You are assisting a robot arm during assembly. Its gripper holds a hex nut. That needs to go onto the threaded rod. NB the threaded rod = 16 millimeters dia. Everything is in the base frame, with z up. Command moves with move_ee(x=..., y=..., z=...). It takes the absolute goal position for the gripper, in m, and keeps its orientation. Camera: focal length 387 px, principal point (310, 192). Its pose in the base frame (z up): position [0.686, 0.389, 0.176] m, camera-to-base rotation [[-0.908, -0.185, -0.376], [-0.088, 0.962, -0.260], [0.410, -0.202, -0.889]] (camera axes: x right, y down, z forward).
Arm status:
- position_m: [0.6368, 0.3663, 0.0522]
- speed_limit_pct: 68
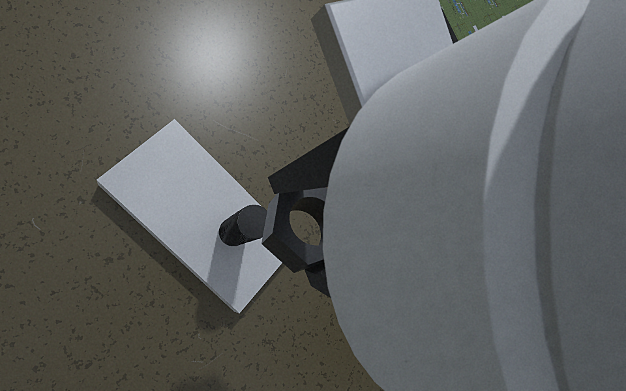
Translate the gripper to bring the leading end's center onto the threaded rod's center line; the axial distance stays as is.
move_ee(x=0.6427, y=0.3578, z=0.0522)
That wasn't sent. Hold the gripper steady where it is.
move_ee(x=0.6368, y=0.3663, z=0.0522)
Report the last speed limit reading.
68%
